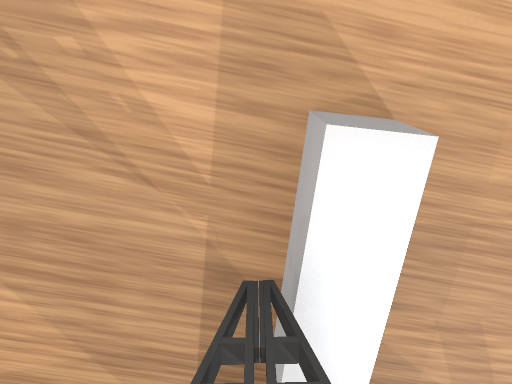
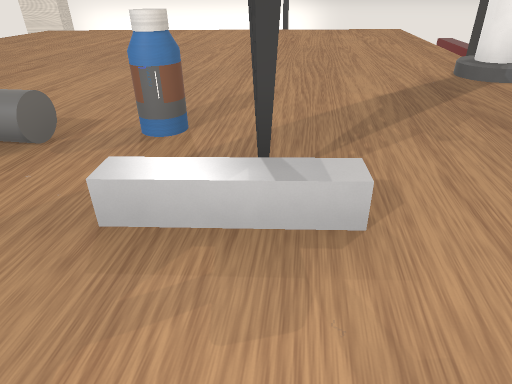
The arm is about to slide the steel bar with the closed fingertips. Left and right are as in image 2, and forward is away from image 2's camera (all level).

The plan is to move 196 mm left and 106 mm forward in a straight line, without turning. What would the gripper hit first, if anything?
The rod
